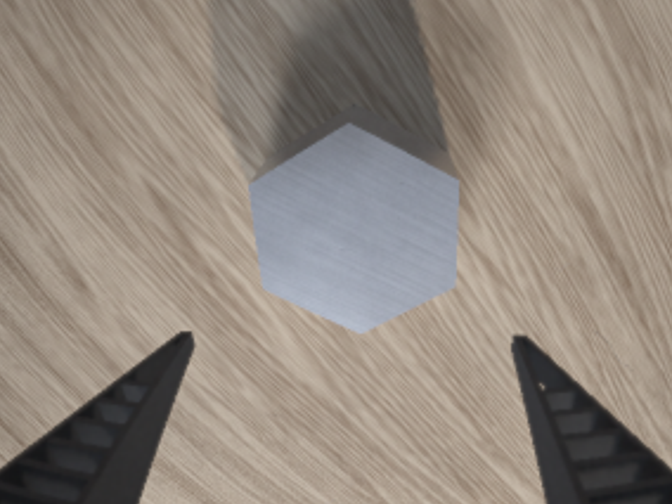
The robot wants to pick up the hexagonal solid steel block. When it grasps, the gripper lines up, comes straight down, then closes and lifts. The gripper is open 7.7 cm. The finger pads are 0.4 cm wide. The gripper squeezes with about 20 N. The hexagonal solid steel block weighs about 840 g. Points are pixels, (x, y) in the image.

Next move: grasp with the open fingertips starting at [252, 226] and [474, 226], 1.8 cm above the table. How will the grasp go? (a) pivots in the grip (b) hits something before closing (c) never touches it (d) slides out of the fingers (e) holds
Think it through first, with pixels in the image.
Way in: clear.
The fingers overlap it by 0.9 cm from their tips.
Width at the pads: 6.6 cm
Once gripped, the pads press on it head-on.
Weight: about 840 g
Center of mass: [357, 220], 0.1 cm horizontally from the middle of where it's gripped
The pads can hold that.
Answer: e
